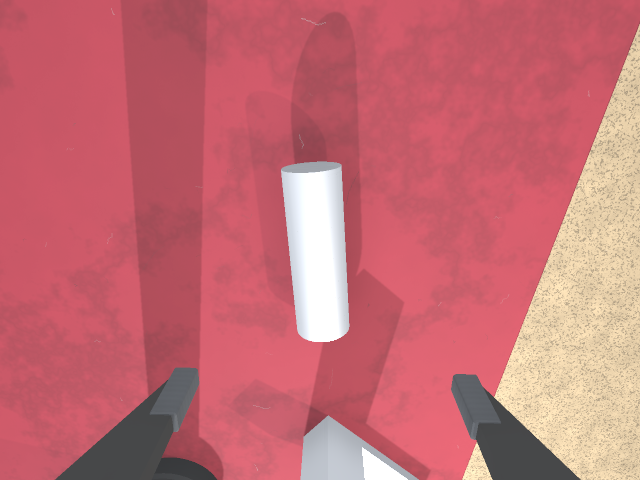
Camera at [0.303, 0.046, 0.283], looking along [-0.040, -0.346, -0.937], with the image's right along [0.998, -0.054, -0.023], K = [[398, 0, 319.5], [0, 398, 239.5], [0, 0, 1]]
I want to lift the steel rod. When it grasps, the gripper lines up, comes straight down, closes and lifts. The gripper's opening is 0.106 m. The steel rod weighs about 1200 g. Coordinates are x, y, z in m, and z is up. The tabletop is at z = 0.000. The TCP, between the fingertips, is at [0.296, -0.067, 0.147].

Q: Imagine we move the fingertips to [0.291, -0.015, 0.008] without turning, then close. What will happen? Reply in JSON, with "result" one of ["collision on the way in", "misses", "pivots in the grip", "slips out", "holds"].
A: {"result": "pivots in the grip"}
